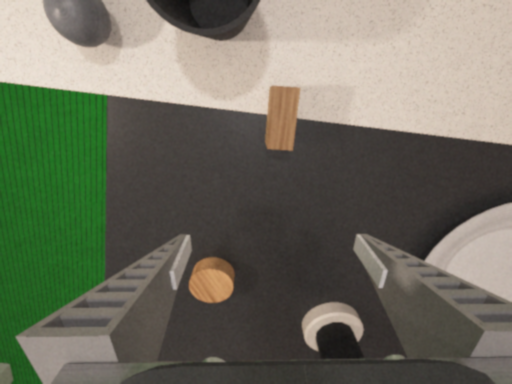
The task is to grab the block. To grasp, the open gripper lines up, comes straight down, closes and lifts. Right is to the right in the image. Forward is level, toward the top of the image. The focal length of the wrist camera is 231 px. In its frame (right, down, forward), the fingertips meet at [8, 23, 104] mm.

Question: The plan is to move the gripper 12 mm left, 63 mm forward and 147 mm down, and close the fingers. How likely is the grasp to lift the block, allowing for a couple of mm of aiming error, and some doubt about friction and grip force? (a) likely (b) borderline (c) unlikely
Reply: c

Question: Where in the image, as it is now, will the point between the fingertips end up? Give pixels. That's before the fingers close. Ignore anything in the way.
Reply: [248, 93]

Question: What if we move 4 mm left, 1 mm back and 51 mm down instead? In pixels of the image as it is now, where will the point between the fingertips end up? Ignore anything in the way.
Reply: [260, 198]

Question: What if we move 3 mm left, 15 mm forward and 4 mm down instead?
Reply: [266, 209]

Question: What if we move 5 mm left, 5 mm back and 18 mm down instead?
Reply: [260, 229]
